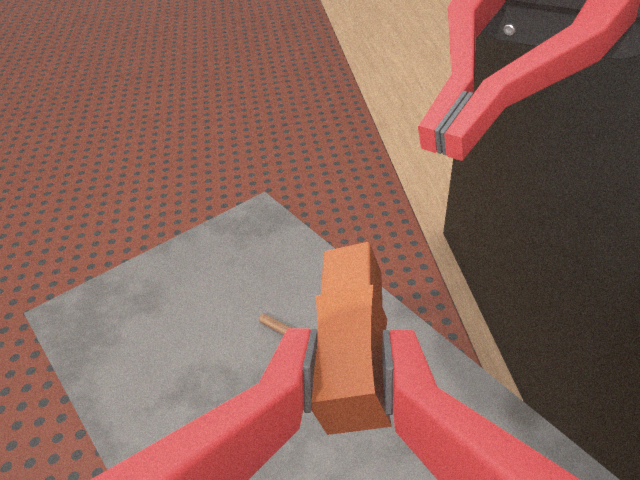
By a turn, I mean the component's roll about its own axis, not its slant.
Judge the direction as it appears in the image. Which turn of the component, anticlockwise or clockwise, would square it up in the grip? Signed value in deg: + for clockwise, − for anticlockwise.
17
